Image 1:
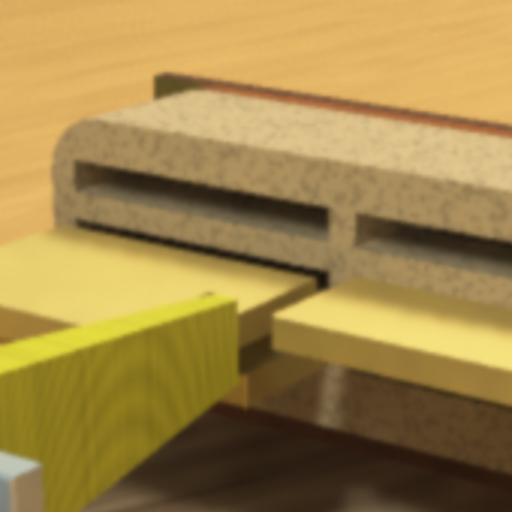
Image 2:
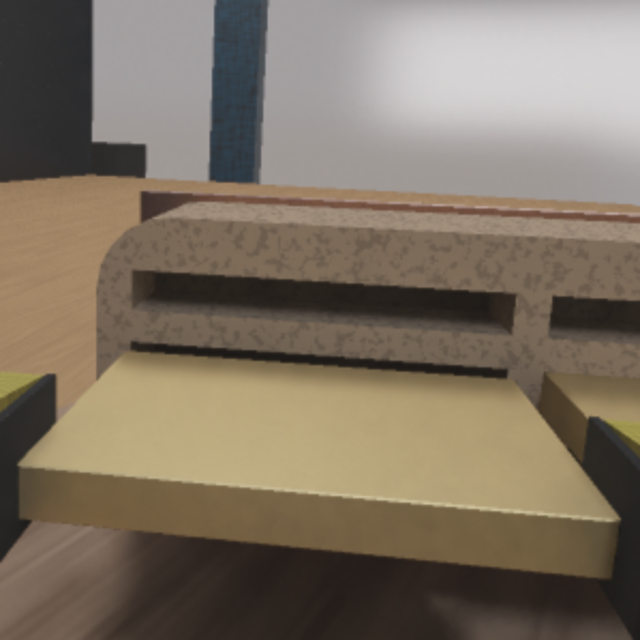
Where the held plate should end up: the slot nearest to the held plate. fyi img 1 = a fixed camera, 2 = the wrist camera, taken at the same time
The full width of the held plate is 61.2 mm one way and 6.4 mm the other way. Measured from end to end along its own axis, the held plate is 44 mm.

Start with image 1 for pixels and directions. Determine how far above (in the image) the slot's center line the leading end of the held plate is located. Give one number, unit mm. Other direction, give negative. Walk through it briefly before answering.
Leading end at [184, 266], slot at [197, 260]
Gap along the axis ≈ 4.1 mm
Pushed straight in, it lands at [197, 261]
Its miss has a component of 1.0 px down in the image
Scale that way ≈ 5.15 px/mm
Offset = 1.0 / 5.15 = 0.2 mm
Final answer: -0.2
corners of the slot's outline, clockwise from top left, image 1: [75, 218], [329, 271], [329, 306], [77, 250]
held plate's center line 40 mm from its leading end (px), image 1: [45, 322]
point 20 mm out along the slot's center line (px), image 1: [132, 285]
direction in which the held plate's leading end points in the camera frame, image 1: [0.52, -0.30, 0.80]
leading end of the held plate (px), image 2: [312, 383]
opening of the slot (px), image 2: [312, 374]
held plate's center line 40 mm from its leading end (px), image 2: [305, 500]
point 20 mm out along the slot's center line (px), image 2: [310, 417]
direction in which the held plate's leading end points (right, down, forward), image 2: [0.12, -0.18, 0.98]
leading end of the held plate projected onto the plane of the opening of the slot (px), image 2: [312, 376]
